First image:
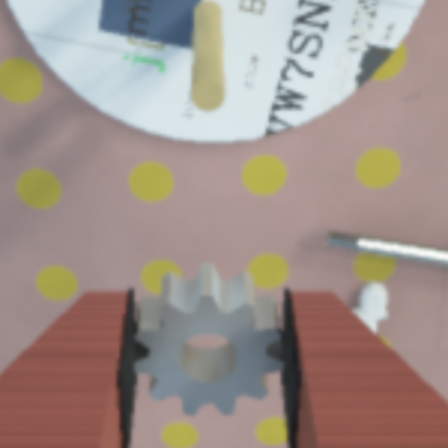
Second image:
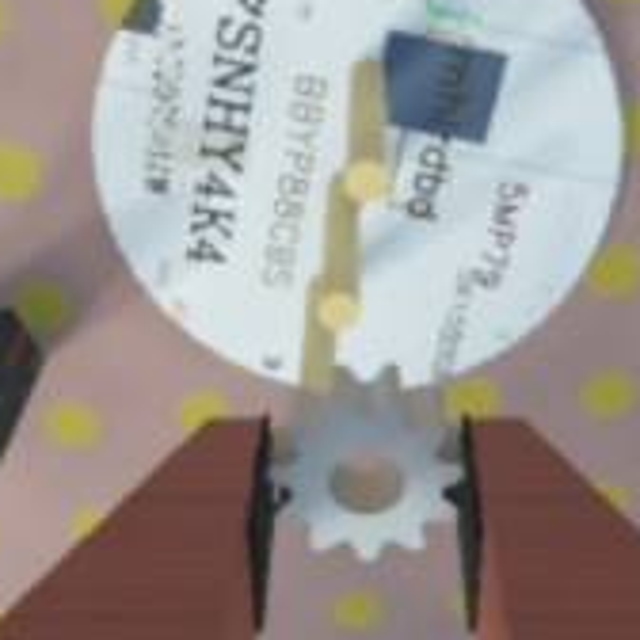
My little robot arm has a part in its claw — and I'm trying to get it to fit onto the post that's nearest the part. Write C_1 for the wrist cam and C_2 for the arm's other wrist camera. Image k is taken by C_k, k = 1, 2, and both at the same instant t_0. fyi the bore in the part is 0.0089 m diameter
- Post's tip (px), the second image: (366, 182)
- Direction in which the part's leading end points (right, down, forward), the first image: [0.00, -0.55, 0.83]
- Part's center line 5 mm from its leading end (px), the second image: (366, 466)
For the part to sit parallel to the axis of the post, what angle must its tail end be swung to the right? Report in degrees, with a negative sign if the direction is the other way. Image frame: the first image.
0.0
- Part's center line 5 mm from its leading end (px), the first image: (208, 344)
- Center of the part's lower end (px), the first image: (208, 325)
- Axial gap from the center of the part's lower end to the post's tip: 87.7 mm
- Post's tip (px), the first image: (208, 95)
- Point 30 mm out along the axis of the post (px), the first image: (207, 150)
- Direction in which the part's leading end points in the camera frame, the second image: [0.00, -0.55, 0.83]
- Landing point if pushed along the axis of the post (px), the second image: (366, 167)
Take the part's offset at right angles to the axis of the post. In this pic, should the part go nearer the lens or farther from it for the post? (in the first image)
Nearer
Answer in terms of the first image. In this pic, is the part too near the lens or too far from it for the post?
Too far
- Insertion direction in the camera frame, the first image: [0.00, -0.55, 0.83]
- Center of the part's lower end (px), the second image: (366, 441)
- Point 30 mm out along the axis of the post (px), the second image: (367, 253)
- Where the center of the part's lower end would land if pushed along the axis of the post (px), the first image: (208, 106)
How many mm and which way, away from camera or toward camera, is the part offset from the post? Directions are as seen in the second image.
2.8 mm toward the camera.
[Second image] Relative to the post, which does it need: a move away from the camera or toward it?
away
